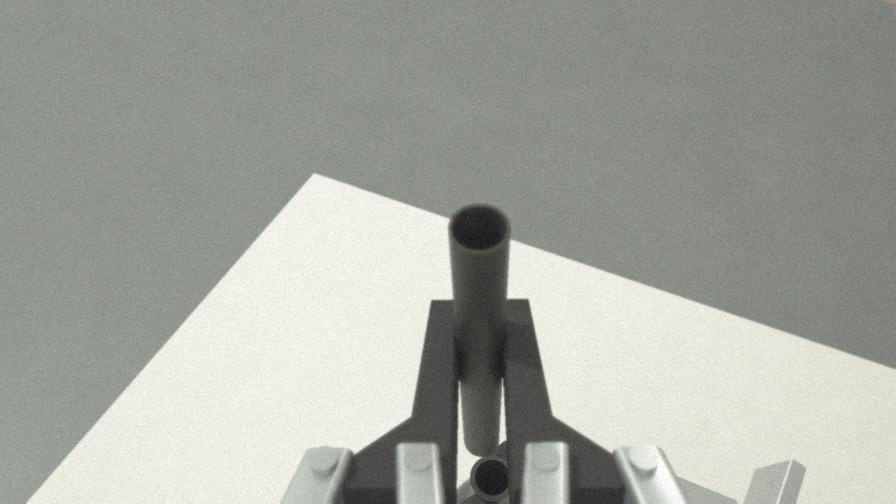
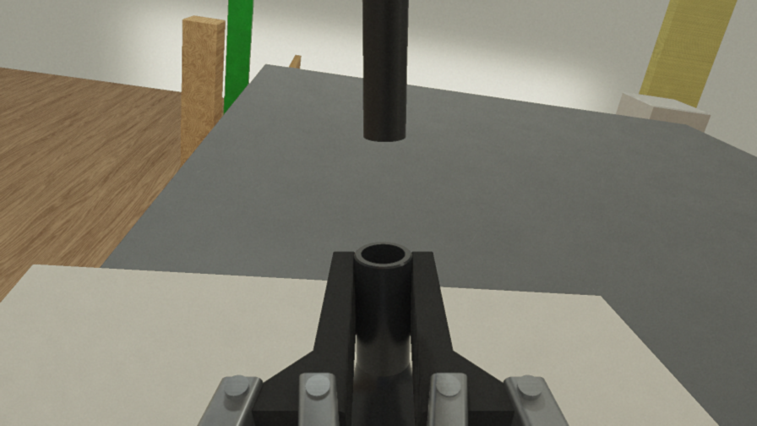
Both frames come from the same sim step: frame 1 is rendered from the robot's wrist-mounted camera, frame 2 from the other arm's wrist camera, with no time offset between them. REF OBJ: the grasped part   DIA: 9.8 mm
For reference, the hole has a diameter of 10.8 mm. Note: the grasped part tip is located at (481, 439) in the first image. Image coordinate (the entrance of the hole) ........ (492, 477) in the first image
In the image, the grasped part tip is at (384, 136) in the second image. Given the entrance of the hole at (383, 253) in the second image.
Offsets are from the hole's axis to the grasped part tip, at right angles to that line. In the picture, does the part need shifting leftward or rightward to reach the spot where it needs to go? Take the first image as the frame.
It needs shifting rightward.
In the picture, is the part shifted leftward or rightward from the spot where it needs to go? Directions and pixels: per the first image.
It's shifted leftward.
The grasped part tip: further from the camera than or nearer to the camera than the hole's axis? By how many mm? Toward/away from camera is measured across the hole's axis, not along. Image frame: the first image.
further, 2.2 mm
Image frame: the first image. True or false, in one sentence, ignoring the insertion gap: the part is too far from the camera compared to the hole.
True, it is too far from the camera.
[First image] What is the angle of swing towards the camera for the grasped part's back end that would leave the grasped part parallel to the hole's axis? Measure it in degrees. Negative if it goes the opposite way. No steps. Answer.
0.3
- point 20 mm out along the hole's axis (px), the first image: (493, 457)
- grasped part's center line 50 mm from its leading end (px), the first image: (480, 359)
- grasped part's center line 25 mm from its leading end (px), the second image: (385, 21)
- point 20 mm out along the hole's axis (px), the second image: (383, 175)
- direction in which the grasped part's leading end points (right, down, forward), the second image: [-0.01, 0.93, 0.38]
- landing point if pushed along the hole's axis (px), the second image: (384, 246)
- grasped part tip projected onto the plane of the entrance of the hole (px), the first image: (482, 469)
